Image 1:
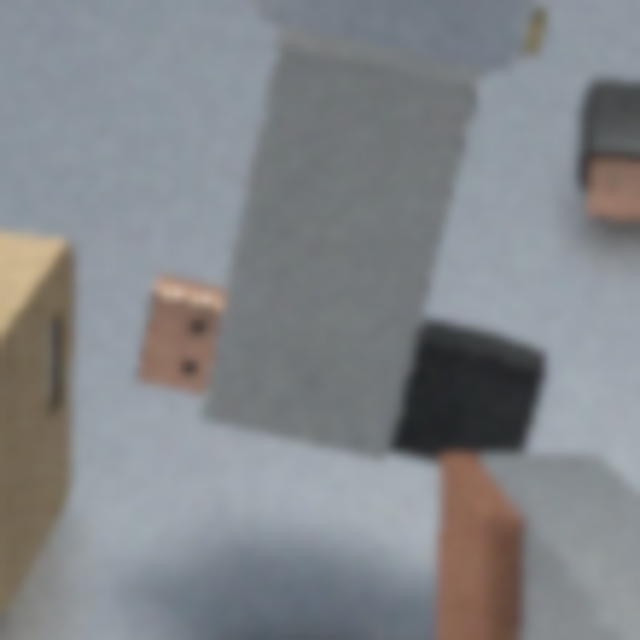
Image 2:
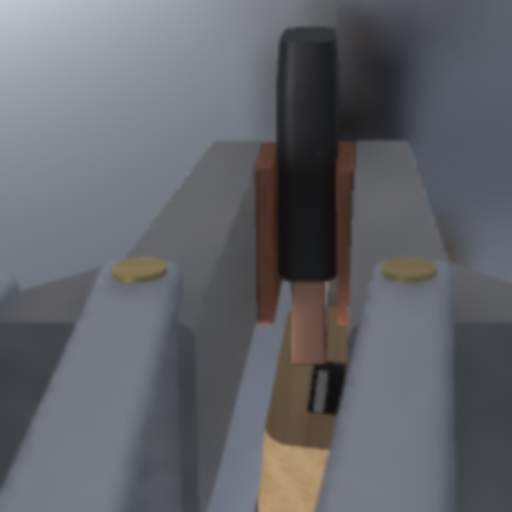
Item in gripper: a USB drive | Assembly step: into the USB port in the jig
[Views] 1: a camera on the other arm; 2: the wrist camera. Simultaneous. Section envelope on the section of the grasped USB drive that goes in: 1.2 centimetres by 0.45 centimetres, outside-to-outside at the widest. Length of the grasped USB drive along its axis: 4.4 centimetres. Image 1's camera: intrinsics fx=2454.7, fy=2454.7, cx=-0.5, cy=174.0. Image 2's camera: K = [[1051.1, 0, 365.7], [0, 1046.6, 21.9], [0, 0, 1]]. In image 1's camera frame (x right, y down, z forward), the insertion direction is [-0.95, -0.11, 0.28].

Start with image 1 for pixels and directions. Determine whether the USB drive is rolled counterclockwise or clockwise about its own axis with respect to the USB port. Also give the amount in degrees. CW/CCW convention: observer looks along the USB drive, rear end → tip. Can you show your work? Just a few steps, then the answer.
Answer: Across its tip, its midline runs from x=138, y=371 to x=155, y=280
Matched to the USB port, that would run from x=137, y=372 to x=155, y=280
So it's rolled about 2° counterclockwise
So: Counterclockwise, 2°

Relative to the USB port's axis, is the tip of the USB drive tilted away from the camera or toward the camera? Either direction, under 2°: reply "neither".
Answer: Toward

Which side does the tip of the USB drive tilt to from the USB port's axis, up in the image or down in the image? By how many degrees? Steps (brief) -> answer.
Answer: Tip at x=146, y=326
30 mm back along its center line: x=410, y=386
If it were straight, that would be at x=413, y=361
The difference has a component of 24.0 px down in the image
At about 9.09 px/mm, that's 24.0 / 9.09 = 2.6 mm
Its rear end leans asin(2.6 / 30) = 5° that way, so its tip points up in the image
So: Up, 5°
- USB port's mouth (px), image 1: x=55, y=365
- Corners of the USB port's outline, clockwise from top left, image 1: x=61, y=306, x=61, y=403, x=49, y=423, x=49, y=325
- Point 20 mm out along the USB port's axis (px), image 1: x=227, y=388
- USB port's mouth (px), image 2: x=327, y=386
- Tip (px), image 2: x=310, y=345
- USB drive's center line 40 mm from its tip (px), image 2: x=308, y=61
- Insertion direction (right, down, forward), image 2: [-0.10, 0.95, 0.29]
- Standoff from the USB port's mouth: 9.9 mm
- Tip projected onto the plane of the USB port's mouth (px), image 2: x=304, y=406
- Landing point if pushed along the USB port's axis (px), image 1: x=62, y=315

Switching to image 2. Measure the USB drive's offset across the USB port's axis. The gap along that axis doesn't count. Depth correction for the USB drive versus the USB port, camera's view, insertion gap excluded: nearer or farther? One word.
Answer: farther

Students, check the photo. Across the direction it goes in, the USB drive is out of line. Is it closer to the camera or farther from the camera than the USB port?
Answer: Closer

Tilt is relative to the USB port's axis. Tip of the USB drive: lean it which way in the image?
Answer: Left

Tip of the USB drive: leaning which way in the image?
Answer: Right
